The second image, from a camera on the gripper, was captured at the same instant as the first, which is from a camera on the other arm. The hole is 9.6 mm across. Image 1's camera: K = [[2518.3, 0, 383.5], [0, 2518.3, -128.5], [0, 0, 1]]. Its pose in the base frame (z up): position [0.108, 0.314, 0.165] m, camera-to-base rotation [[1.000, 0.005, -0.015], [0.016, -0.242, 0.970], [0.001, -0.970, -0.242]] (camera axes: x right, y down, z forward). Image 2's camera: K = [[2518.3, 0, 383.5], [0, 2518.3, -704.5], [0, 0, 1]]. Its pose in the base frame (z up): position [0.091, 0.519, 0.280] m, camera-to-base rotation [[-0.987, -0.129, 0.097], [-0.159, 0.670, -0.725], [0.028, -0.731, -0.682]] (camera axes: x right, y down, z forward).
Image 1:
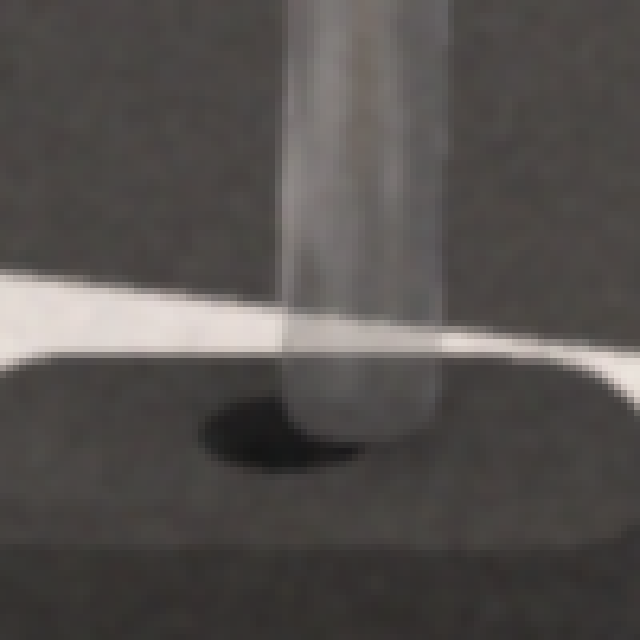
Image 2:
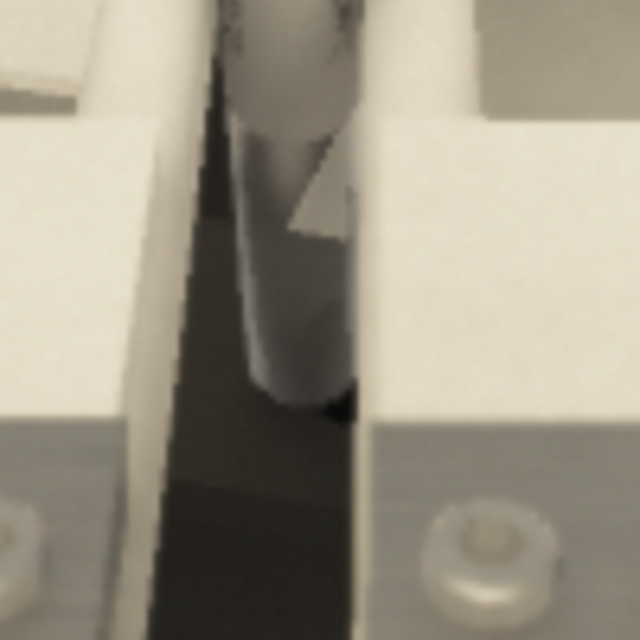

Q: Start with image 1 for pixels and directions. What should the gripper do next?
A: Move the gripped object 4 mm left. Then push it straight in.
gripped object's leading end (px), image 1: [359, 412]
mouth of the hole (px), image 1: [287, 432]
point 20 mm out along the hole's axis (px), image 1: [283, 82]
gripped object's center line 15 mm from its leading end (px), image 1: [364, 150]
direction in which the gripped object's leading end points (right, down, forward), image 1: [-0.02, 0.98, 0.21]
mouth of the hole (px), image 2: [360, 359]
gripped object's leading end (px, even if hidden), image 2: [305, 353]
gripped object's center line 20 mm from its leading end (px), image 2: [300, 225]
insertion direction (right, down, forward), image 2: [-0.03, 0.73, 0.69]
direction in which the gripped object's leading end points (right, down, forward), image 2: [0.00, 0.71, 0.70]
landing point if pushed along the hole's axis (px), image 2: [305, 359]
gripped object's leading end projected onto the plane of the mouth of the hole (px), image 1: [359, 427]
